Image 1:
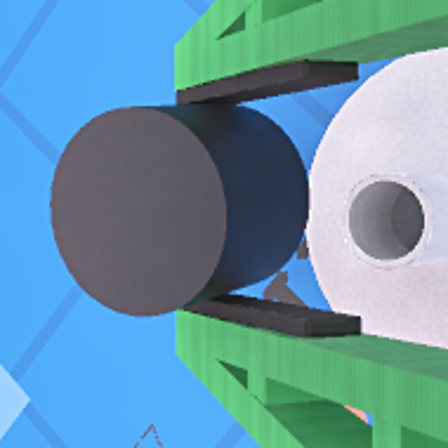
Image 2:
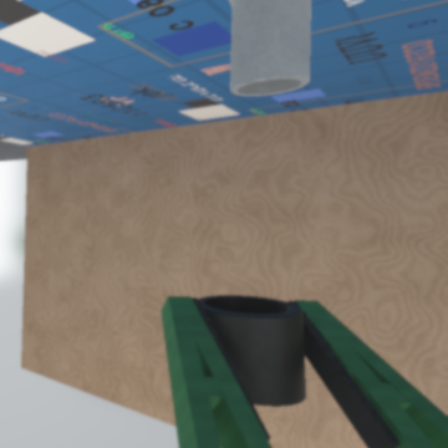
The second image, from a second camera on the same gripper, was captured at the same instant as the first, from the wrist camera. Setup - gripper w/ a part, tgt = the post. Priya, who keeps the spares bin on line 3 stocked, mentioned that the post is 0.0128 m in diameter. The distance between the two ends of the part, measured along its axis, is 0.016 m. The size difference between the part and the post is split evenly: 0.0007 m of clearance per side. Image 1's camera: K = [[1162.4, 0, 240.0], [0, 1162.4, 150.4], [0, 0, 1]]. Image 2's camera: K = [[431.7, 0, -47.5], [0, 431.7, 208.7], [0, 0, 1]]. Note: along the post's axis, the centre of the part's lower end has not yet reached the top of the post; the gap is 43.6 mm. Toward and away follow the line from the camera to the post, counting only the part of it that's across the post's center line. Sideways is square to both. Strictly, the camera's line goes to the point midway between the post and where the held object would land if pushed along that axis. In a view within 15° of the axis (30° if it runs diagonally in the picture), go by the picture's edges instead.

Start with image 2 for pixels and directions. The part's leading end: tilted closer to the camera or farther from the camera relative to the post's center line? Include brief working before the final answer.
If it were straight, the part would be seen about 99° from end-on
It's seen about 103° from end-on
Its back end leans 103 - 99 = 4° farther from the camera, so its leading end points closer to the camera
Answer: Closer
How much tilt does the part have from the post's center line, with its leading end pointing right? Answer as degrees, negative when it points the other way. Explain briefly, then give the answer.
Leading end at [245, 304]
10 mm back along its center line: [247, 354]
If it were straight, that would be at [244, 354]
The difference has a component of 3.2 px right
At about 6.12 px/mm, that's 3.2 / 6.12 = 0.5 mm
Its back end leans asin(0.5 / 10) = 3° that way, so its leading end points left
Answer: -3
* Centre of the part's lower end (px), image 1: [227, 195]
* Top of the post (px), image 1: [385, 220]
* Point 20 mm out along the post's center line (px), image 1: [327, 223]
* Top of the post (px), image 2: [268, 87]
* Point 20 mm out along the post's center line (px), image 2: [266, 187]
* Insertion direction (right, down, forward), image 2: [0.03, -1.00, 0.01]
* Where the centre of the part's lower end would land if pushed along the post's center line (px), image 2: [249, 87]
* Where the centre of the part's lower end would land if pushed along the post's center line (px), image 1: [380, 195]
